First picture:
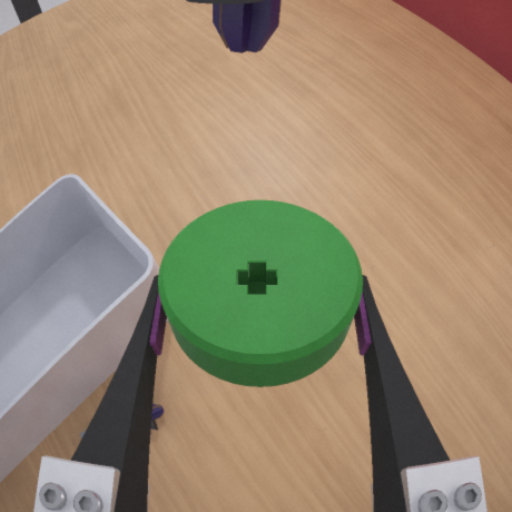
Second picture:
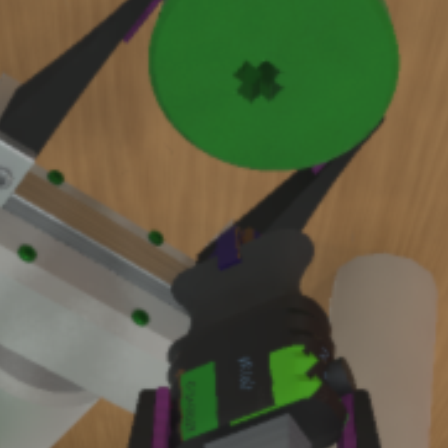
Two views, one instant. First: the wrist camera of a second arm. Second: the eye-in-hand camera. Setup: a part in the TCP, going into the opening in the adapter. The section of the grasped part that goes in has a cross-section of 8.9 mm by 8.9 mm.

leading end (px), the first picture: [243, 49]
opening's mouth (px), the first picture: [256, 277]
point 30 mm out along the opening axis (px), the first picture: [255, 180]
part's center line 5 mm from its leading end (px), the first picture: [245, 17]
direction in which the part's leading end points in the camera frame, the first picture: [-0.07, 0.68, 0.73]
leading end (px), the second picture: [238, 237]
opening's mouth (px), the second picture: [258, 81]
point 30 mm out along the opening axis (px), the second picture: [253, 155]
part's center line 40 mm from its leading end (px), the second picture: [257, 432]
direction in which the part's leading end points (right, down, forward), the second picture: [-0.07, -0.72, 0.69]
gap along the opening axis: 55.8 mm
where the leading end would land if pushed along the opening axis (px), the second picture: [250, 79]
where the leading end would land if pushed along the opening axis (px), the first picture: [250, 278]
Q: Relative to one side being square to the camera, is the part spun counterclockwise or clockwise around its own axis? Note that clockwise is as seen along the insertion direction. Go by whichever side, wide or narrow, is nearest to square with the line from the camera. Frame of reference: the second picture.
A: counterclockwise
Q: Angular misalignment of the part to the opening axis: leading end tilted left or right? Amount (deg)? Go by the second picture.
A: left, 6°
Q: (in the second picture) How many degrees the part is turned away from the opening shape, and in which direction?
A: 25° clockwise
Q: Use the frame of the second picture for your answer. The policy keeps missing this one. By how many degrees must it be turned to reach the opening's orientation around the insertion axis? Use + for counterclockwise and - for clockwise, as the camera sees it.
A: 25°
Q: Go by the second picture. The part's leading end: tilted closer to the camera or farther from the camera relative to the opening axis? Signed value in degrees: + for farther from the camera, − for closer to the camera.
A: +1
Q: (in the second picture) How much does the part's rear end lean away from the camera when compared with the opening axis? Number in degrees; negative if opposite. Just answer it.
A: -1
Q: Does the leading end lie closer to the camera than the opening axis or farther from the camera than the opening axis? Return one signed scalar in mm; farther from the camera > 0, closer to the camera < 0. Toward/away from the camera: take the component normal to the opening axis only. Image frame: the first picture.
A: -0.4
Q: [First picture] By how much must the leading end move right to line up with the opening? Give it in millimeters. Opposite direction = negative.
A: +1.6
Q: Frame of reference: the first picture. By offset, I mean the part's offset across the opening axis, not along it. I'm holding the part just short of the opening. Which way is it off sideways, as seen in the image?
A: Left.
